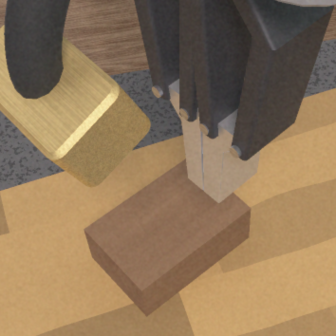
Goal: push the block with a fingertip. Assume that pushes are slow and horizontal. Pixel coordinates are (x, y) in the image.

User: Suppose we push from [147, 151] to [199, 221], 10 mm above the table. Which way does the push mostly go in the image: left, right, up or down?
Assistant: down

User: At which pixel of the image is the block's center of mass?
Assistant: [169, 233]

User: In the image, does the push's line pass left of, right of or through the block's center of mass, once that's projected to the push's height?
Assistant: Right of it

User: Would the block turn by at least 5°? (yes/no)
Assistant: yes
